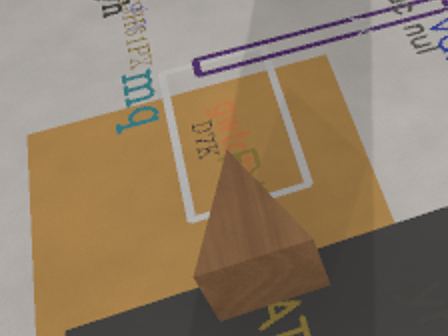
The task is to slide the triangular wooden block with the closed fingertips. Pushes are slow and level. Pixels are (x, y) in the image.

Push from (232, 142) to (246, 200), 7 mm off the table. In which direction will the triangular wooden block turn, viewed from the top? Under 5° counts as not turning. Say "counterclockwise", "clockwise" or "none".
none
